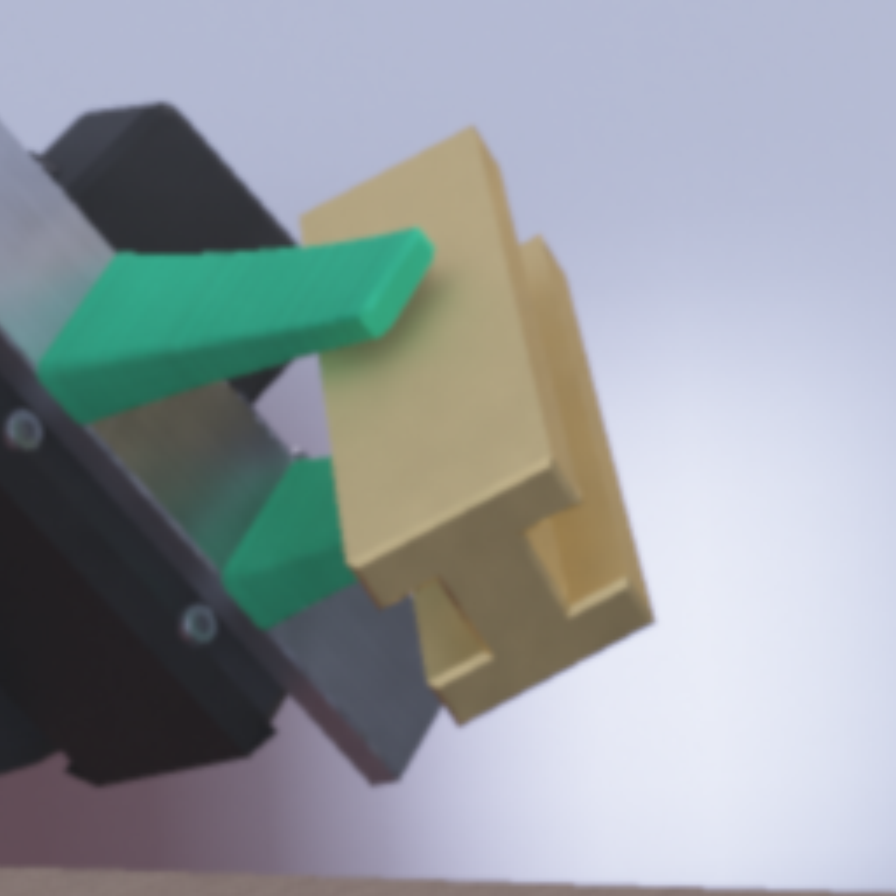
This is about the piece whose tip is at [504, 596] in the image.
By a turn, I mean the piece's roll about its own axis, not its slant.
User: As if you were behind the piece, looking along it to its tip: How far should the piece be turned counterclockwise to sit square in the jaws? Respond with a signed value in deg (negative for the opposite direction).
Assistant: -6
